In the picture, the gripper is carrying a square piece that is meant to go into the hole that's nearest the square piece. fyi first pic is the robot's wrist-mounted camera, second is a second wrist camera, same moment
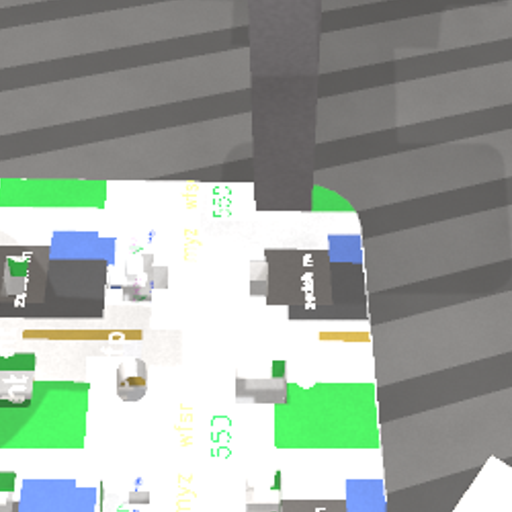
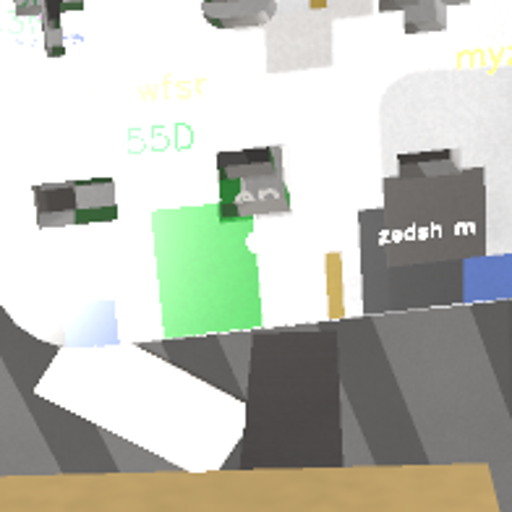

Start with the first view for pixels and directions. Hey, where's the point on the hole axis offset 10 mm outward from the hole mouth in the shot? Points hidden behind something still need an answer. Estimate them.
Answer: (263, 355)

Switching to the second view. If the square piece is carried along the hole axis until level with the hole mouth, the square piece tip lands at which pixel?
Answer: (238, 191)

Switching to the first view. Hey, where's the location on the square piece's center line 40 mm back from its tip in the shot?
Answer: (284, 35)

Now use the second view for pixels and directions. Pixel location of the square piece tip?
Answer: (296, 369)

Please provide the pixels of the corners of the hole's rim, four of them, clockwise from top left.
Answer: (216, 153), (286, 145), (291, 212), (222, 219)

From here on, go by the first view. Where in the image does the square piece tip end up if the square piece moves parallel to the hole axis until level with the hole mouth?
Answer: (266, 390)

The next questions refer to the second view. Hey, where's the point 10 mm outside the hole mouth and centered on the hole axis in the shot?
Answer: (261, 203)

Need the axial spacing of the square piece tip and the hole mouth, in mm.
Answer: 66.4 mm

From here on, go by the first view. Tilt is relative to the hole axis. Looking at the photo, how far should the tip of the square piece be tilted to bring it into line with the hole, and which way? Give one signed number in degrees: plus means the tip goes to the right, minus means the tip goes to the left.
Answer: -2°

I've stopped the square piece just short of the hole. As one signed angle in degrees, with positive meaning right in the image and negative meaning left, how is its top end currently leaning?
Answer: -2°

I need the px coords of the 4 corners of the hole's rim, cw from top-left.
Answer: (235, 359), (285, 359), (287, 402), (236, 402)

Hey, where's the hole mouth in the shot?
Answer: (261, 380)

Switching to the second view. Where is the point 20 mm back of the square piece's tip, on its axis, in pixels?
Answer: (294, 443)

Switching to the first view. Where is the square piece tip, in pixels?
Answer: (283, 188)

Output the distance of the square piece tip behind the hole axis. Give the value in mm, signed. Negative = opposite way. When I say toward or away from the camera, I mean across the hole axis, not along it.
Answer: -2.5

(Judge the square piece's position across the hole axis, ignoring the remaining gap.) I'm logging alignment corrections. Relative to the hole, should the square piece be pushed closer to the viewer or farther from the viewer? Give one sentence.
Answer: It should be pushed farther from the viewer.

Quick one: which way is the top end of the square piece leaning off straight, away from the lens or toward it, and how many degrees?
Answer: Toward the lens, 9°

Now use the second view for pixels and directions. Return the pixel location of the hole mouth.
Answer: (254, 183)

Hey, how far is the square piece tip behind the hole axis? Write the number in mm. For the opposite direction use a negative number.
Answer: +0.5

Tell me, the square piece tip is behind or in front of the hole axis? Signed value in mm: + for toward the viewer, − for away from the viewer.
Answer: -0.5
